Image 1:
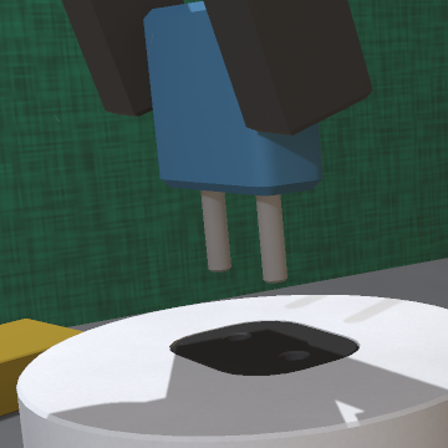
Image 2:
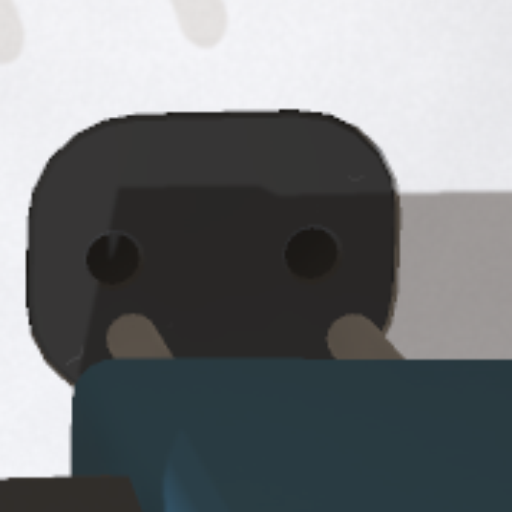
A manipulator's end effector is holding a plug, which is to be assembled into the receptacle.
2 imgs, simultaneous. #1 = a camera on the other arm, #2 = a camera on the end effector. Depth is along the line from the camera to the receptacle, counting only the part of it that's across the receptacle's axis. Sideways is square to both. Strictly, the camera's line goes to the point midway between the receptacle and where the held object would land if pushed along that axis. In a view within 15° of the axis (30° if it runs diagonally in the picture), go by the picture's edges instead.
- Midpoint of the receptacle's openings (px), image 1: [264, 345]
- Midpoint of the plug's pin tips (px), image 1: [247, 275]
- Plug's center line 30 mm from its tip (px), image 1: [232, 113]
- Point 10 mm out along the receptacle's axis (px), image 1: [260, 294]
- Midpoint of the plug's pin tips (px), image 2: [240, 335]
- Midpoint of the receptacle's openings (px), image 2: [213, 257]
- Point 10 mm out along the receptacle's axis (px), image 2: [253, 304]
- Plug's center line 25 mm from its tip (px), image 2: [354, 495]
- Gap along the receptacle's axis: 13 mm
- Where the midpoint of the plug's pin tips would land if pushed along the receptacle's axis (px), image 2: [187, 269]
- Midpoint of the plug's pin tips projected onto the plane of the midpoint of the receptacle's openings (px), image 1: [251, 344]
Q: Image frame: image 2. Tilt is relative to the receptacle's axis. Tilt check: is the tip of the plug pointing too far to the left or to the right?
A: right
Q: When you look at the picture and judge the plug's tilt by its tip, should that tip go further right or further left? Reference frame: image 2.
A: The tip should go further left.
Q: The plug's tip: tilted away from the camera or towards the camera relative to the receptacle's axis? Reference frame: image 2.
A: Away
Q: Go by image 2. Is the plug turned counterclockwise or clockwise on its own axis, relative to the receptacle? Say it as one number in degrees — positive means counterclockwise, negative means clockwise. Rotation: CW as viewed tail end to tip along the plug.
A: -1
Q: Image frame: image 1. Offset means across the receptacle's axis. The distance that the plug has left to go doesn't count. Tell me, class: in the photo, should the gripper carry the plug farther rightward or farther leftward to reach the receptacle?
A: It should carry it farther rightward.
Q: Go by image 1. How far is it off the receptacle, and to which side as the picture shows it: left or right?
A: 2 mm to the left
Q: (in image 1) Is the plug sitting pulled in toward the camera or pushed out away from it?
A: Pushed out away from the camera, 1 mm.
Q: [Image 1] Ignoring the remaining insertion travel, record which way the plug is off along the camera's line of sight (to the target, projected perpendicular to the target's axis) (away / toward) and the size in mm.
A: Away, 1 mm
